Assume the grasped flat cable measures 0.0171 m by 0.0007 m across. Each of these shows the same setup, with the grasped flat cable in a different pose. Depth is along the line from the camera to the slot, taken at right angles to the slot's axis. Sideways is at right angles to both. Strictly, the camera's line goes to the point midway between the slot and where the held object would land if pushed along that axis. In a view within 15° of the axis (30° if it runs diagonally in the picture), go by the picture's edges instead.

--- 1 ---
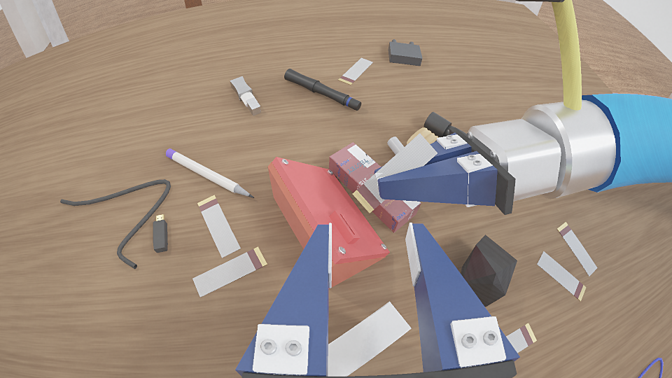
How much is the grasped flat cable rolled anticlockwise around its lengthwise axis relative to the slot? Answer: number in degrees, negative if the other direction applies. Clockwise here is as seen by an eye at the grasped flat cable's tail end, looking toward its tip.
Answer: 25

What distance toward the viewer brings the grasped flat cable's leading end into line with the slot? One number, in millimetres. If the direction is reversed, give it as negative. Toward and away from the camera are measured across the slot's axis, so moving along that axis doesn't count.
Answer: -3.6

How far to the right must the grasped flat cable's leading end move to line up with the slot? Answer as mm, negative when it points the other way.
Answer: 3.2

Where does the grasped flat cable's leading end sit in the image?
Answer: [361, 203]

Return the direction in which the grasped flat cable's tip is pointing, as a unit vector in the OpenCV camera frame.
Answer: [-0.72, 0.65, 0.23]

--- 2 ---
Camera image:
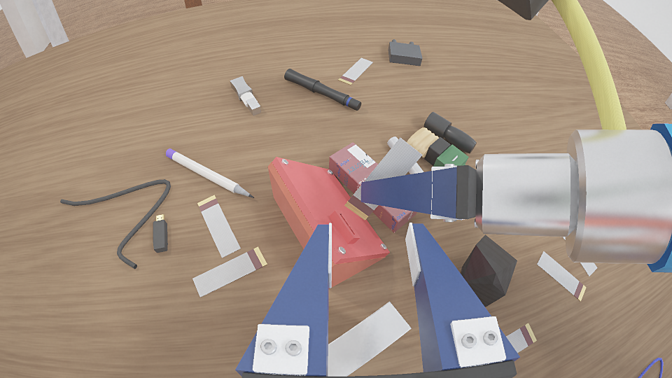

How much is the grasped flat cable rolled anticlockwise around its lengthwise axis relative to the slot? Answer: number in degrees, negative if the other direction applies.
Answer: 36

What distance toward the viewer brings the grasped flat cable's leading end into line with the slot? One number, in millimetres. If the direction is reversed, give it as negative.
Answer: -4.2

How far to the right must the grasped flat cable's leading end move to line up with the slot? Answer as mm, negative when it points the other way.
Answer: 1.8

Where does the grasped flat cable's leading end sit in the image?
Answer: [354, 212]

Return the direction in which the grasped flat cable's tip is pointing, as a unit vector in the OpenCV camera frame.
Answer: [-0.55, 0.70, 0.47]

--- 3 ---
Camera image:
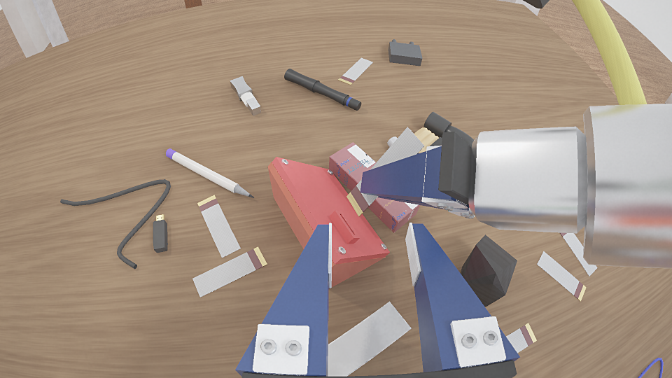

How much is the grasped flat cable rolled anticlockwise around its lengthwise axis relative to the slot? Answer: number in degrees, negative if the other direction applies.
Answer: -8

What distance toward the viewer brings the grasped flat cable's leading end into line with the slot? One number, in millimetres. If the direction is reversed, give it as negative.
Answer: -15.3

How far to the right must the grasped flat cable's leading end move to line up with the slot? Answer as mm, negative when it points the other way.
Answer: 5.6

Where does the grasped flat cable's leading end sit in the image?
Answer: [352, 206]

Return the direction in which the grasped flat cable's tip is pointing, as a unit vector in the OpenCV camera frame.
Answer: [-0.58, 0.69, 0.43]

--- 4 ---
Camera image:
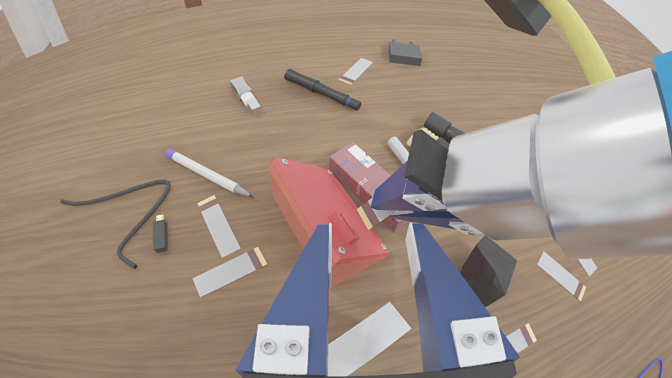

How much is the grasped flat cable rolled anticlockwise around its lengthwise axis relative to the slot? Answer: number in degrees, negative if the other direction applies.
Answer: 1

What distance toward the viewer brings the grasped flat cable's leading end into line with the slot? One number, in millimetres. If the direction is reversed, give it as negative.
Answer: 2.3

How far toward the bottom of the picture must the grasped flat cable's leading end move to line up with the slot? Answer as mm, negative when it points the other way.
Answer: -5.2

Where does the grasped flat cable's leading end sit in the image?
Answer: [362, 219]

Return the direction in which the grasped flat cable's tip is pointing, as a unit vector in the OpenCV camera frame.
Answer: [-0.73, 0.58, 0.35]

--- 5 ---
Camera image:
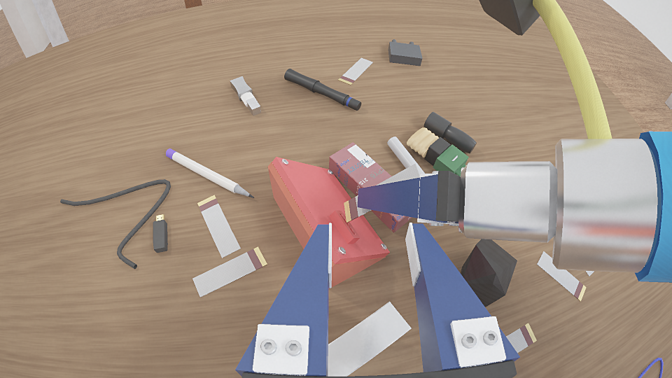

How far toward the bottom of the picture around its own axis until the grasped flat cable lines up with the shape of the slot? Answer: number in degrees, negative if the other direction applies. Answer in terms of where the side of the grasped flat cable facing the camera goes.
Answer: 22

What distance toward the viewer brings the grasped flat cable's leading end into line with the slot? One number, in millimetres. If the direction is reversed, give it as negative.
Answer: 5.4

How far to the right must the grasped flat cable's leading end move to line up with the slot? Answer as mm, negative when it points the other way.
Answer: 6.5

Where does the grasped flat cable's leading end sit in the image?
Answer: [345, 212]

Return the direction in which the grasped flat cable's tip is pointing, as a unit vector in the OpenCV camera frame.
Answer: [-0.78, 0.45, 0.43]

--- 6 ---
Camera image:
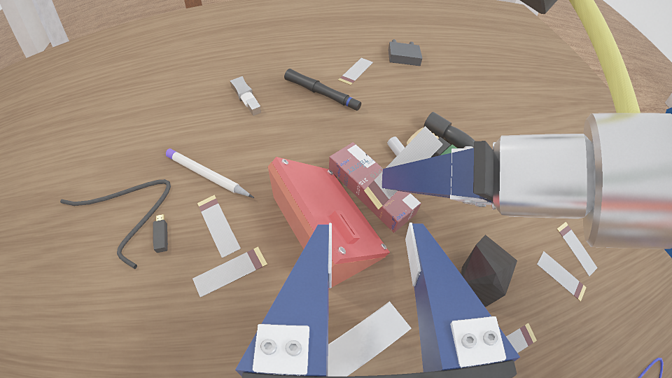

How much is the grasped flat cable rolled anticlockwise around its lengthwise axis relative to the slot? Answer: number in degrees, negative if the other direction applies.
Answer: 0

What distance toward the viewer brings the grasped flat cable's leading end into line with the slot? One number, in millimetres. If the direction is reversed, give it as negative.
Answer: 0.0

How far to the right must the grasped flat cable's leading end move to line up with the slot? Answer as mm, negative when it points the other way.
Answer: 0.0

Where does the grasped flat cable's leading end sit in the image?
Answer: [371, 199]

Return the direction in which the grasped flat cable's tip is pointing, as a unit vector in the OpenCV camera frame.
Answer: [-0.63, 0.68, 0.38]

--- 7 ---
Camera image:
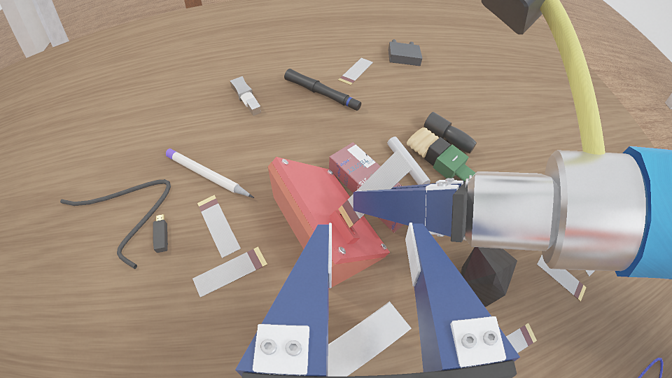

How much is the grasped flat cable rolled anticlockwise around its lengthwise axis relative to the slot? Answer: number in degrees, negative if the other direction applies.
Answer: -5

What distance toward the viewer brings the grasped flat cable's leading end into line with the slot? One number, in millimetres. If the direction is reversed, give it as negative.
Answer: 0.8

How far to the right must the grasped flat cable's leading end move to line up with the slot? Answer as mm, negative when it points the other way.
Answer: 4.5

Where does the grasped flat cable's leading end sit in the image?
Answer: [344, 218]

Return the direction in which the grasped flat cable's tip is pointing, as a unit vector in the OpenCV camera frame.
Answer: [-0.64, 0.66, 0.38]

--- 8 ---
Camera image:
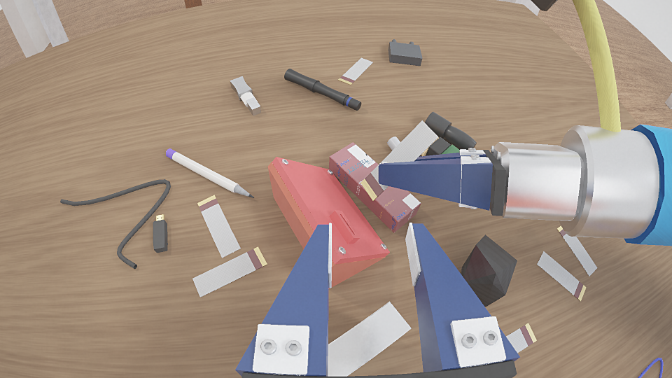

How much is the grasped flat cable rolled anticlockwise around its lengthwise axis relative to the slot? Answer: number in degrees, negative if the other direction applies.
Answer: -7

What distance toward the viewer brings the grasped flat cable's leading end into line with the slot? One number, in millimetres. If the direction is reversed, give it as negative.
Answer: 2.7

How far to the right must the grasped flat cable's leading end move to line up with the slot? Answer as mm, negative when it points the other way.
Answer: 5.9

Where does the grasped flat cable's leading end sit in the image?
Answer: [366, 191]

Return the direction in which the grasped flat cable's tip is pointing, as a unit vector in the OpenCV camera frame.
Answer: [-0.66, 0.68, 0.33]
